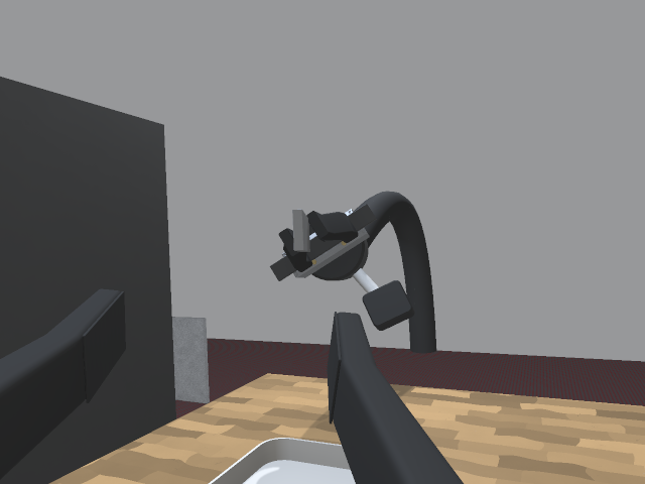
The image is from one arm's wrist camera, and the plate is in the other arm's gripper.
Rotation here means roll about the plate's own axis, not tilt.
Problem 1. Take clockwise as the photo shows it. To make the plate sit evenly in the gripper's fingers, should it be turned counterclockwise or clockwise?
counterclockwise
